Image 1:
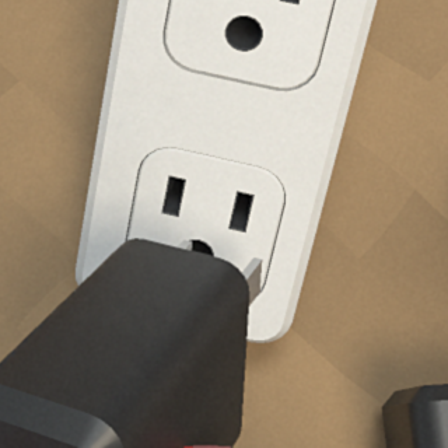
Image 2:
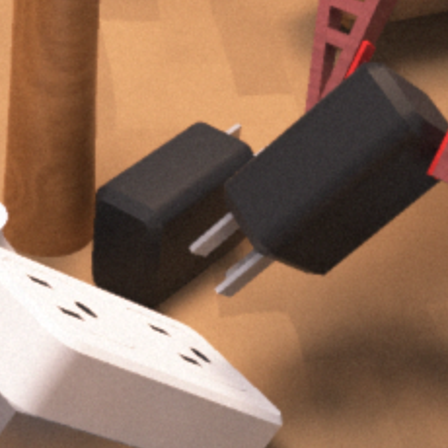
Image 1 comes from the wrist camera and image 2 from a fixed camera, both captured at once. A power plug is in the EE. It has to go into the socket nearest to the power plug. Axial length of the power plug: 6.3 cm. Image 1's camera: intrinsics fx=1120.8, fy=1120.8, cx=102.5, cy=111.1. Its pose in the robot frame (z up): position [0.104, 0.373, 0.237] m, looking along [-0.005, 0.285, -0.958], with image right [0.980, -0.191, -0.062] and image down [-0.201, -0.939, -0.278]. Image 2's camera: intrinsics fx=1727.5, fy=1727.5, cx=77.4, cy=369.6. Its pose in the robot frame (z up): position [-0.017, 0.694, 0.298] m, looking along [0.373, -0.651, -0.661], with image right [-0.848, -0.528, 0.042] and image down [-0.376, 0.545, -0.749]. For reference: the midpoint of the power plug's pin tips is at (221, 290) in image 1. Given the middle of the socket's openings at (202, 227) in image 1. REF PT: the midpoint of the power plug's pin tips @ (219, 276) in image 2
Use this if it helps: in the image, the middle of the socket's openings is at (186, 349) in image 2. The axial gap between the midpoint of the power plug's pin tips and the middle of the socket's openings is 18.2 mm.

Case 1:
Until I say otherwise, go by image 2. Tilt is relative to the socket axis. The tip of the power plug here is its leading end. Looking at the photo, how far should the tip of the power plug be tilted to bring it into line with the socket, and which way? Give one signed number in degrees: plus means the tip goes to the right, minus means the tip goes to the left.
13.6°
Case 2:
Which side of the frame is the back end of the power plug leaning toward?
Right
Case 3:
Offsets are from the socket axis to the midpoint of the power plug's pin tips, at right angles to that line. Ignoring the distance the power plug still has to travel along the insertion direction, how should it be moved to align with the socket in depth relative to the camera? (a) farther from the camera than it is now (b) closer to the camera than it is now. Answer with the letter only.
b
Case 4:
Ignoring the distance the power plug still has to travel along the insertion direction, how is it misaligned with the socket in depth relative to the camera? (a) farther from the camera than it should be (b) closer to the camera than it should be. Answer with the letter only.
a
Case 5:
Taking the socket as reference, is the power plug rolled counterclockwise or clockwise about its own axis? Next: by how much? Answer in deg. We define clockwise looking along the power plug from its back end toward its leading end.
counterclockwise, 8.6°
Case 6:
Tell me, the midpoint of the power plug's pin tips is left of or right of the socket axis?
left
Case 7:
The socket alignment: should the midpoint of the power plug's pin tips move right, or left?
right
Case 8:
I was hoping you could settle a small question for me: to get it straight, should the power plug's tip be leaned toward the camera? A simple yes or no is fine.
Yes
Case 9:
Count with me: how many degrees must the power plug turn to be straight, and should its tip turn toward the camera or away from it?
8.0 degrees, toward the camera.
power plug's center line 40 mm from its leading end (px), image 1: (115, 422)
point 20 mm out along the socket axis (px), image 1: (188, 283)
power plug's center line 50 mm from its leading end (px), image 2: (380, 141)
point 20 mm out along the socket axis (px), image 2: (235, 282)
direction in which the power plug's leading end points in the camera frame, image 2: [-0.71, 0.60, 0.37]
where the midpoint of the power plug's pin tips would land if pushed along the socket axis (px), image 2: (175, 337)
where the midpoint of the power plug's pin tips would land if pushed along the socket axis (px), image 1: (231, 239)
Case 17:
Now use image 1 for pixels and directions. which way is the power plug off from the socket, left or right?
right
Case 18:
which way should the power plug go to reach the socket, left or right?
left
